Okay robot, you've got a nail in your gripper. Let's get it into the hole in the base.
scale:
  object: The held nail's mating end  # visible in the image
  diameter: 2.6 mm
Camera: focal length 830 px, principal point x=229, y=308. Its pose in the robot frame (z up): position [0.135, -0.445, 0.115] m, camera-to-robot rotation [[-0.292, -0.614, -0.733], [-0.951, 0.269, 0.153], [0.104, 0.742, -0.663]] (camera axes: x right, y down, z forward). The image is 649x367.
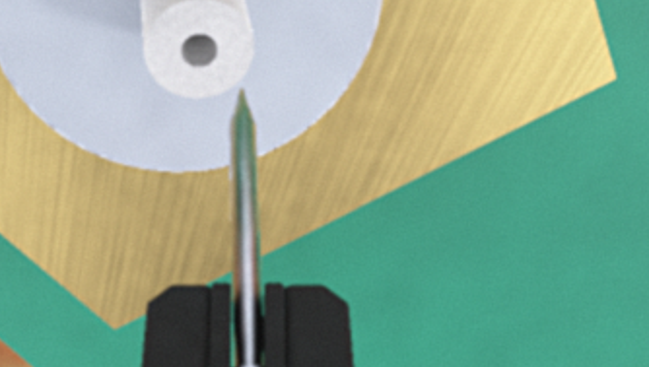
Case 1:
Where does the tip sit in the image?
x=241, y=88

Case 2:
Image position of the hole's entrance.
x=199, y=50

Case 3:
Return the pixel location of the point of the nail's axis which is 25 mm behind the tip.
x=248, y=344

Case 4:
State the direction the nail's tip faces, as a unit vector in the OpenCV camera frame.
[-0.02, -0.96, 0.27]

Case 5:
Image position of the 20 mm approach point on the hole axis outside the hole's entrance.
x=218, y=177

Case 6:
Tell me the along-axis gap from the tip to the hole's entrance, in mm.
7.2 mm

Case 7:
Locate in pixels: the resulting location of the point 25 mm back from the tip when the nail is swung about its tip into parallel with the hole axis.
x=278, y=276

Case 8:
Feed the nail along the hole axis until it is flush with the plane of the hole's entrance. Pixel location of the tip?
x=233, y=48

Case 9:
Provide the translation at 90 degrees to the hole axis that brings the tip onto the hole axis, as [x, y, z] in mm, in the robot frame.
[1.0, 3.3, 0.0]

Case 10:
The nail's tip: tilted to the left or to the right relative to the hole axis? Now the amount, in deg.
Right, 8°

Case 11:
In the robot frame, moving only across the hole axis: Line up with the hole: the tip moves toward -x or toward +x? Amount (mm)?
+x, 1.0 mm

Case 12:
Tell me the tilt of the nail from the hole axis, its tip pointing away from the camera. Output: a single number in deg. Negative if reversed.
-26

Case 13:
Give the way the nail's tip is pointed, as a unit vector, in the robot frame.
[0.40, -0.20, -0.89]

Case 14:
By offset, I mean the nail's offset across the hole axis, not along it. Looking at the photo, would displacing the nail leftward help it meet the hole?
Yes

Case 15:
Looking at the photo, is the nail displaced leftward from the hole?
No

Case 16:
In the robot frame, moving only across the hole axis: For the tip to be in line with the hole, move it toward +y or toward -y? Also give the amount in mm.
+y, 3.3 mm

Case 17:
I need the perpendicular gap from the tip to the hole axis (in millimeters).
3.4 mm
